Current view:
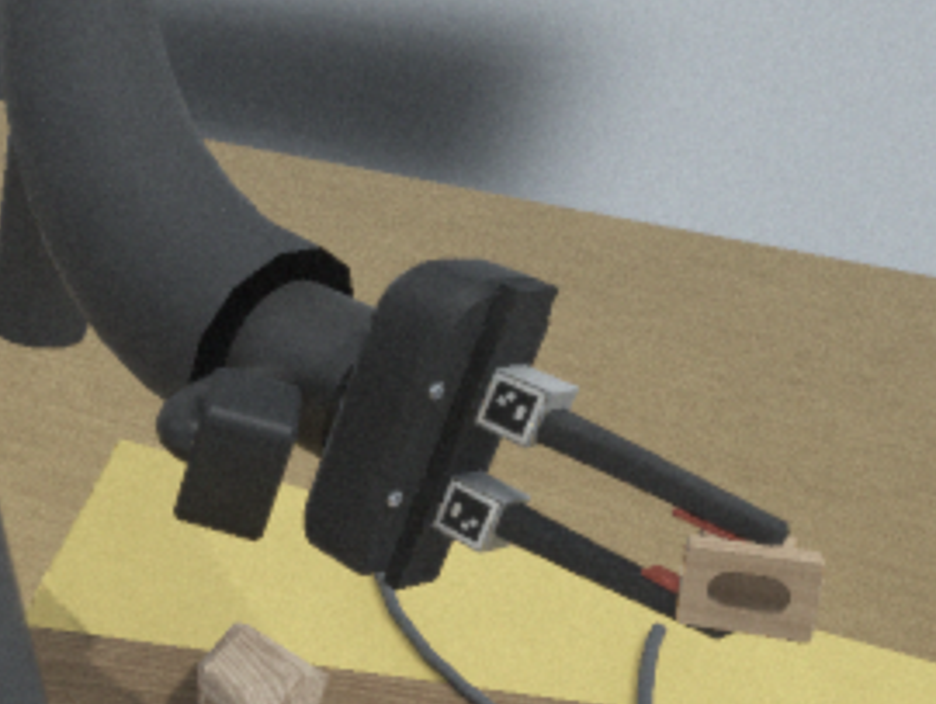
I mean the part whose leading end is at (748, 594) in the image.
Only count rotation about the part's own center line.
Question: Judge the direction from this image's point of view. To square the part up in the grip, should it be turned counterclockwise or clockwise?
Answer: clockwise

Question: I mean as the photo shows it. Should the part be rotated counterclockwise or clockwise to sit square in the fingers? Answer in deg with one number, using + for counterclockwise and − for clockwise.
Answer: -14

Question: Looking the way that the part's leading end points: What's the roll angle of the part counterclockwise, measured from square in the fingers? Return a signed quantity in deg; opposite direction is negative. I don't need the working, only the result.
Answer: -14

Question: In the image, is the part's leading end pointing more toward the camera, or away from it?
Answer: toward

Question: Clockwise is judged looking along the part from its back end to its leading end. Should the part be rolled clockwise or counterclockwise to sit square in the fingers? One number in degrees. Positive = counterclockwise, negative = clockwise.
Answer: 14
